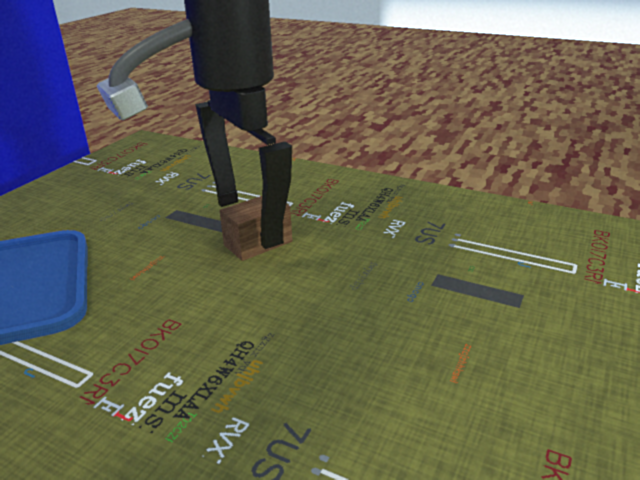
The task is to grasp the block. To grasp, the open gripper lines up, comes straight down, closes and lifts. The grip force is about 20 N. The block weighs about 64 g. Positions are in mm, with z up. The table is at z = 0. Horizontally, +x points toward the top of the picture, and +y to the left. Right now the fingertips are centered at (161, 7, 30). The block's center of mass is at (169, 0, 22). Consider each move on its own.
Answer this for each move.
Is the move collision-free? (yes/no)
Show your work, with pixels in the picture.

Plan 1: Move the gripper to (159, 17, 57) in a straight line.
Path of the gripper's tip: (249, 222) to (236, 200)
Height above the table: 30 mm to 57 mm
Nothing is in the way.
Answer: yes

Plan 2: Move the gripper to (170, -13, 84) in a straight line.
Path of the gripper's tip: (249, 222) to (264, 171)
Height above the table: 30 mm to 84 mm
Nothing is in the way.
Answer: yes
